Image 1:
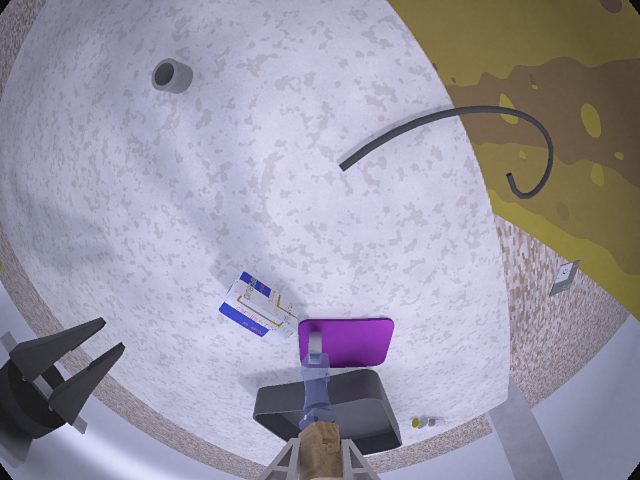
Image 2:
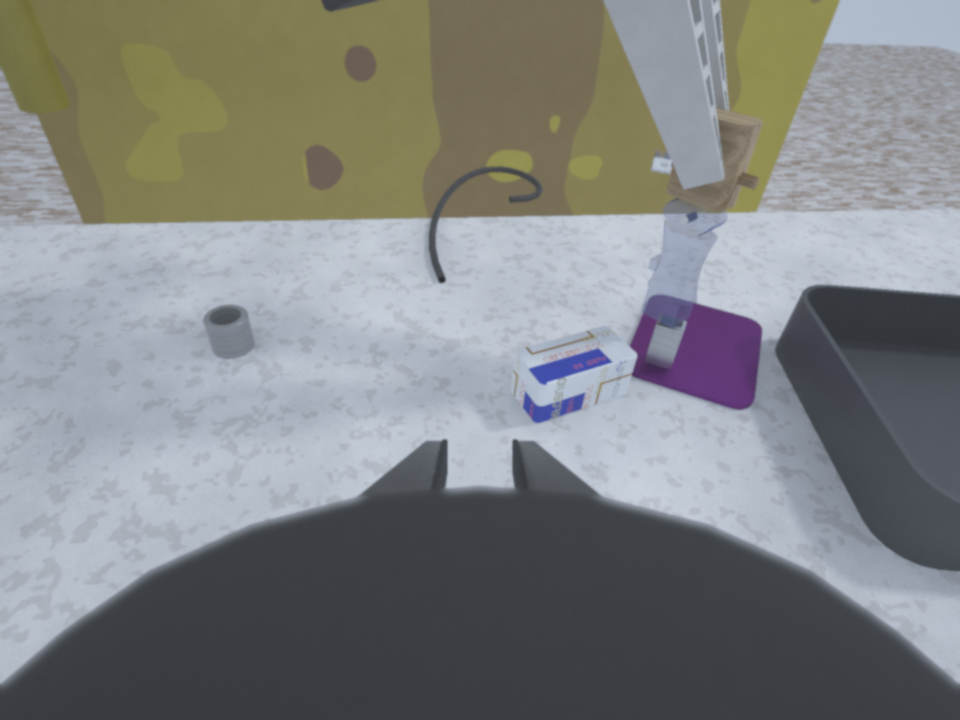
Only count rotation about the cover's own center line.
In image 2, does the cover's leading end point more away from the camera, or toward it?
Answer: away

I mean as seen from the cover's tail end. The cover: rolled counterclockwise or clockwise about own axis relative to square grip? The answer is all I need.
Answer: clockwise

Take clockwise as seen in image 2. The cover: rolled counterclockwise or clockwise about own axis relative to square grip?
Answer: clockwise

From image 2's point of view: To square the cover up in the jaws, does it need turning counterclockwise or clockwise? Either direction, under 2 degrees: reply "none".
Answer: counterclockwise

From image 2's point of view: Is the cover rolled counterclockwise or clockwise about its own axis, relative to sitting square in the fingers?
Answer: clockwise
